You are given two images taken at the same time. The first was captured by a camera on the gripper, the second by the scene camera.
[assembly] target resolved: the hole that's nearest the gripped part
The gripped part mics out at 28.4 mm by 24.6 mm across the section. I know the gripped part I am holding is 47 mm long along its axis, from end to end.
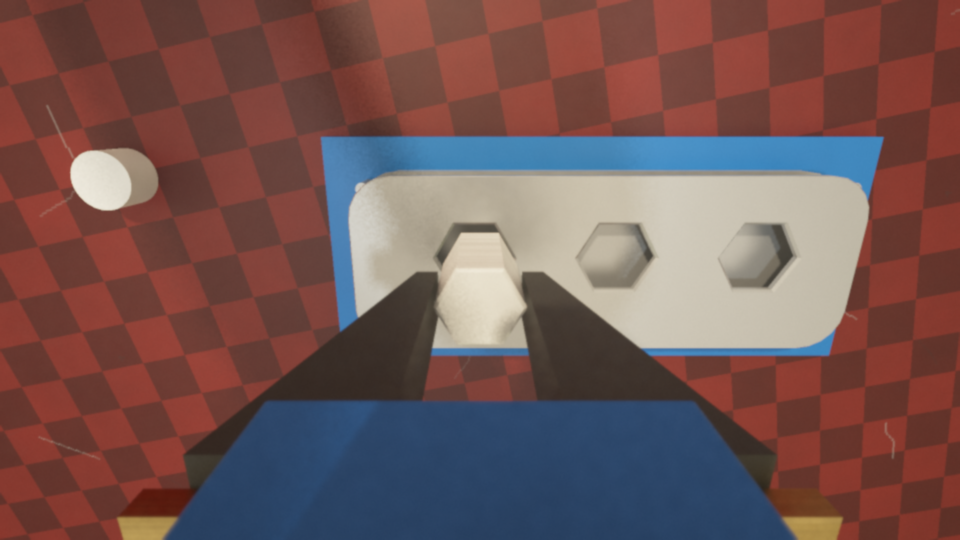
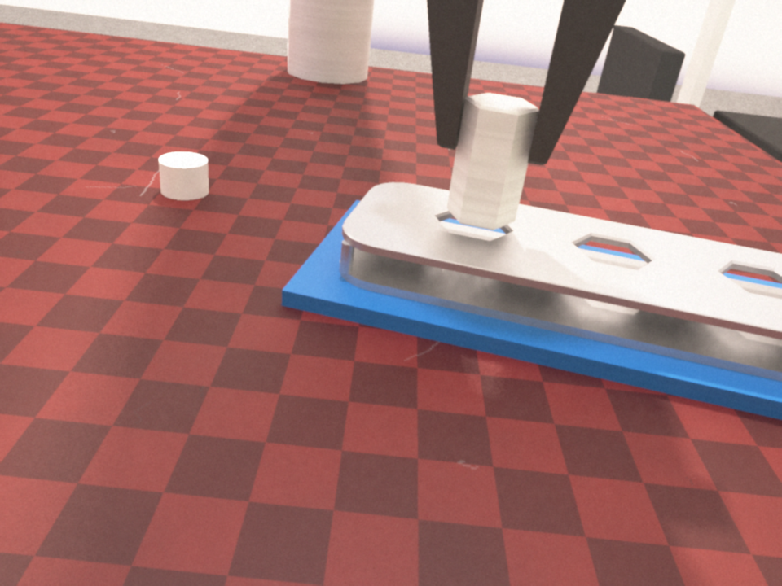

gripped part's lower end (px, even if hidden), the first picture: (479, 262)
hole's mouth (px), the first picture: (474, 258)
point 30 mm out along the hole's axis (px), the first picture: (473, 283)
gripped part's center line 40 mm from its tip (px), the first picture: (479, 300)
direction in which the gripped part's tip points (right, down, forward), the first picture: [0.00, -0.31, 0.95]
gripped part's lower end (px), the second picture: (480, 216)
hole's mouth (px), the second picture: (473, 223)
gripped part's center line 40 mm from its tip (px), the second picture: (498, 119)
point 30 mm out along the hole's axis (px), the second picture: (487, 153)
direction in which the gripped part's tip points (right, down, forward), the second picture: [-0.11, 0.86, 0.50]
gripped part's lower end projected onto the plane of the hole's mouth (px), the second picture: (478, 224)
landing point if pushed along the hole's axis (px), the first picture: (479, 260)
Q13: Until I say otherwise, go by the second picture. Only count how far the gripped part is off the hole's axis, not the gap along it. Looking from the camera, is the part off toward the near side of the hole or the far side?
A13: Near side
